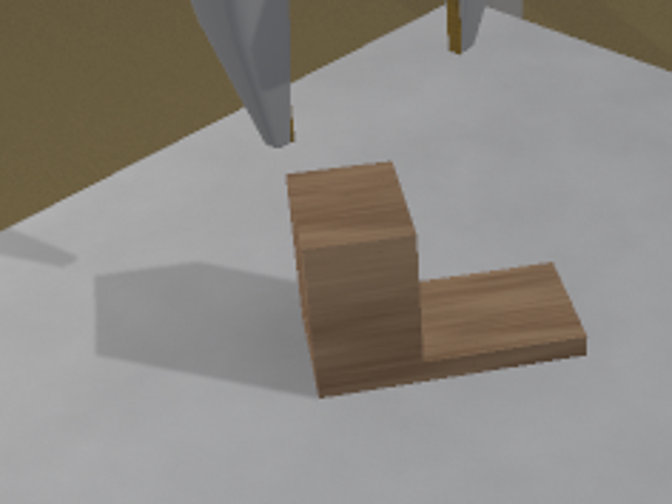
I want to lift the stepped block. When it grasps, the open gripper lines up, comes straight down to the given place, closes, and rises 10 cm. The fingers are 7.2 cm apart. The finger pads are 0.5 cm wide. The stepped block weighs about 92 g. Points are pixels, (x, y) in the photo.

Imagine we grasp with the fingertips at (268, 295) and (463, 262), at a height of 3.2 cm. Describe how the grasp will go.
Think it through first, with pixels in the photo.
Way in: clear.
The fingers overlap it by 3.4 cm from their tips.
Width at the pads: 3.8 cm
Once gripped, the pads press on it head-on.
Weight: about 92 g
Center of mass: (382, 286), 1.2 cm horizontally from the middle of where it's gripped
The pads can hold that.
Answer: It's held firmly, and lifts cleanly.
